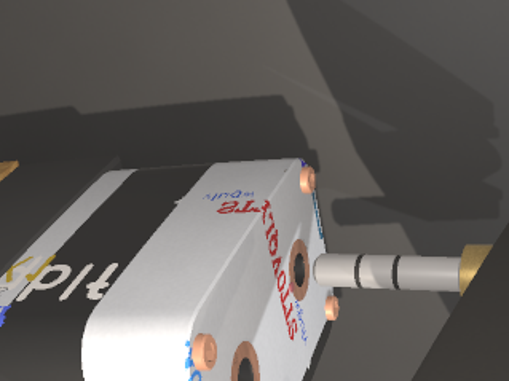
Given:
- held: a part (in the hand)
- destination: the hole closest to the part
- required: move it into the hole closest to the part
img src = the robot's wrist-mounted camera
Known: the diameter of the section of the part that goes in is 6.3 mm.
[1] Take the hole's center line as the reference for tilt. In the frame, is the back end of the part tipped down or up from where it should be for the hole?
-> down
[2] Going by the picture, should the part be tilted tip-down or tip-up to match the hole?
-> tip-down
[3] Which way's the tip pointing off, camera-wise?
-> Away from the camera.
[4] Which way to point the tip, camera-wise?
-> Toward the camera.
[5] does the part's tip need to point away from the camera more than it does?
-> no
